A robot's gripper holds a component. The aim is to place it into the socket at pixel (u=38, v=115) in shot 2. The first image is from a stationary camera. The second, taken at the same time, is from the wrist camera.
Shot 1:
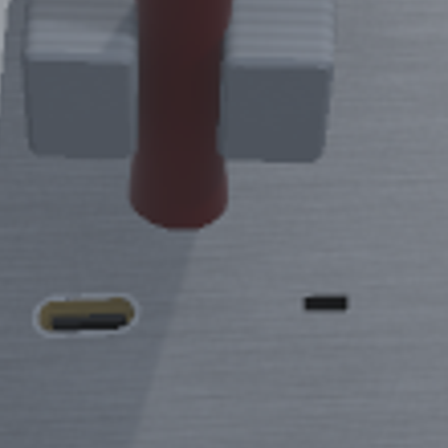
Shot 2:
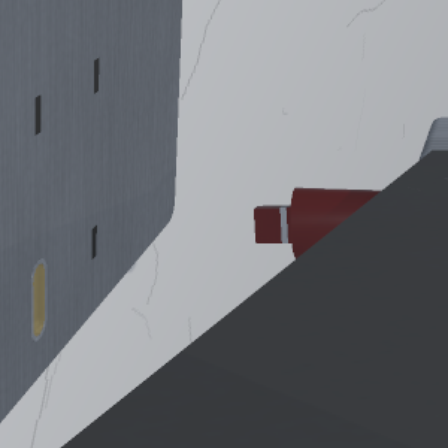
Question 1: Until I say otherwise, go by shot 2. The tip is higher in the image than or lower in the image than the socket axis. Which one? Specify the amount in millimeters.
8.8 mm lower

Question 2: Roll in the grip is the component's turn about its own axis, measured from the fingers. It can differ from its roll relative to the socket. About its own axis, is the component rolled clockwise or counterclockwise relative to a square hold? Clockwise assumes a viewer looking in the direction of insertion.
clockwise

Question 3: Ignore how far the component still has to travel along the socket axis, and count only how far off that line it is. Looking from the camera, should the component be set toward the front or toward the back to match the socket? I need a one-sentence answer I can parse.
It should be set toward the front.

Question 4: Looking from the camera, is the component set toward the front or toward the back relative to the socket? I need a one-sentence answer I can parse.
It is set toward the back.

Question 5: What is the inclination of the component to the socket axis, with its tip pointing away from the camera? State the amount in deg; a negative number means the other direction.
+3

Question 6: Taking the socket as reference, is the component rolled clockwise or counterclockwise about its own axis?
clockwise

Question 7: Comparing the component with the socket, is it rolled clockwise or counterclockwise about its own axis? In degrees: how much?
9° clockwise

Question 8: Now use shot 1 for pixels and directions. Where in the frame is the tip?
(177, 218)

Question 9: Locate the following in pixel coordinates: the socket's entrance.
(325, 303)

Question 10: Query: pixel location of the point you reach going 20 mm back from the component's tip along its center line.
(180, 109)

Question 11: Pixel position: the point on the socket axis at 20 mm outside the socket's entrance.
(303, 210)

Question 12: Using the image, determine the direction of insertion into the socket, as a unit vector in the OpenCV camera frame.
[0.01, 0.56, 0.83]

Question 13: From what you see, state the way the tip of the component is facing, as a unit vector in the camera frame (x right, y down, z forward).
[-0.15, 0.56, 0.82]

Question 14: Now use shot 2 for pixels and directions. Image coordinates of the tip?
(256, 224)

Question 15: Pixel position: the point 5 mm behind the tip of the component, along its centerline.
(300, 223)

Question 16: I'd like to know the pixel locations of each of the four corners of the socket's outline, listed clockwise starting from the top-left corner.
(34, 98), (41, 94), (41, 131), (35, 136)

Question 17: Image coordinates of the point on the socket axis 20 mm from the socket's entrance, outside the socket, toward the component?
(226, 139)

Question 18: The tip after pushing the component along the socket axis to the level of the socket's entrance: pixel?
(45, 197)

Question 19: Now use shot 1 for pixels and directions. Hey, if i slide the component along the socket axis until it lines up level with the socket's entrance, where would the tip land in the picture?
(214, 326)

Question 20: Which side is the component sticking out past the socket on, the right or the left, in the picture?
left

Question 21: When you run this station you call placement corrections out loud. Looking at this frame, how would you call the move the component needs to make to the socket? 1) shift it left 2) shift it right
2
